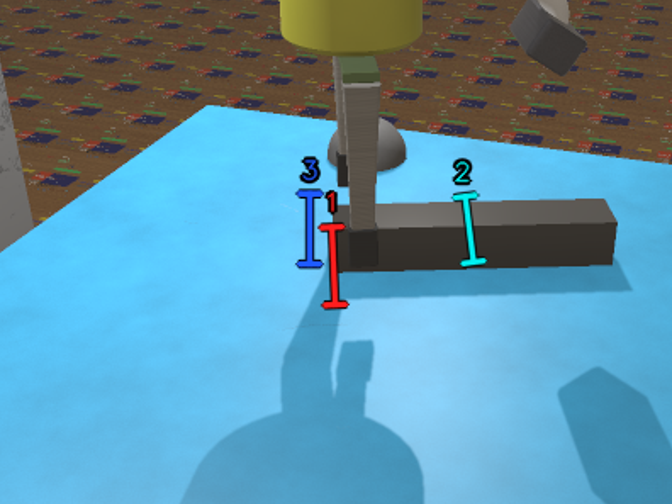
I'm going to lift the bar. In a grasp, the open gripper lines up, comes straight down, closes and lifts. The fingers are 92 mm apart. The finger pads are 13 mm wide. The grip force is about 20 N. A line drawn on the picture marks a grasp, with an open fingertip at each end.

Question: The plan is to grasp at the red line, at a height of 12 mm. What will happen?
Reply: It's held firmly, and lifts cleanly.
